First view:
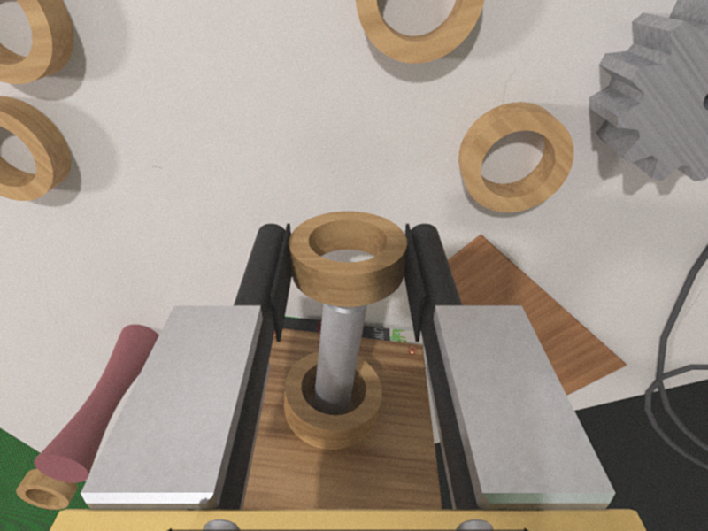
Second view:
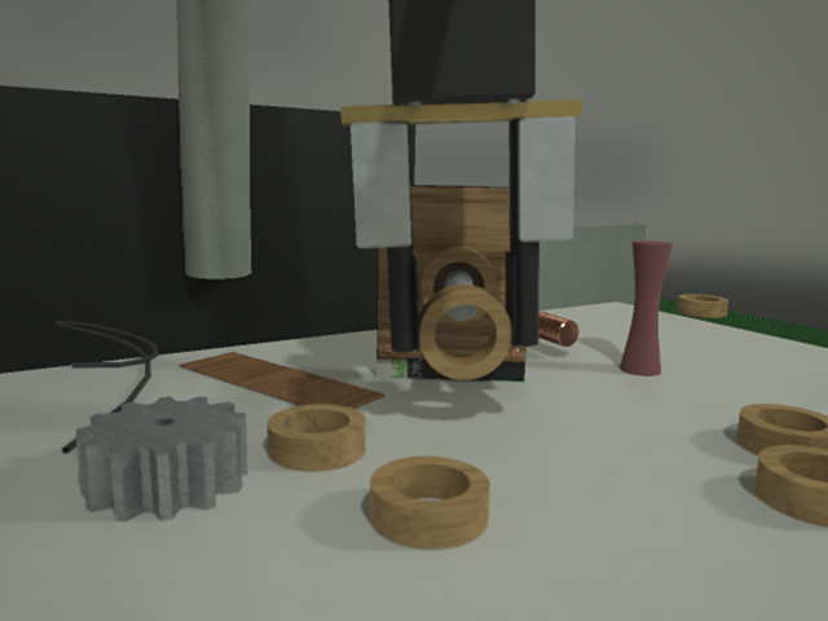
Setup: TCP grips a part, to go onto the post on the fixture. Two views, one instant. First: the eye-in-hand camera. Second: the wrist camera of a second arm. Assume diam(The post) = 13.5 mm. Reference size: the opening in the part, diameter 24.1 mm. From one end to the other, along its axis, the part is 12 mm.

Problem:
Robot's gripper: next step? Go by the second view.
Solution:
Tilt the part's tail end 6 deg left, pivoting on its leading end. Move the part 8.7 mm up in the image. Then push it straight on.
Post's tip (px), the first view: [346, 296]
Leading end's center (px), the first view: [347, 270]
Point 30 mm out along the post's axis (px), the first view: [358, 211]
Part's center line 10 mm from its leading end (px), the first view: [347, 244]
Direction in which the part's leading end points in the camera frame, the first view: [0.00, 0.81, 0.58]
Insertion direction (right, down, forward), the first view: [-0.11, 0.81, 0.58]
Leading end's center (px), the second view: [461, 328]
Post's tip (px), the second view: [461, 305]
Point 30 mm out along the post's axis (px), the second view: [463, 321]
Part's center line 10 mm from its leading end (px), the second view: [465, 334]
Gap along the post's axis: 3.6 mm
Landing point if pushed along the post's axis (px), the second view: [461, 326]
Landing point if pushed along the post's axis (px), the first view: [346, 279]
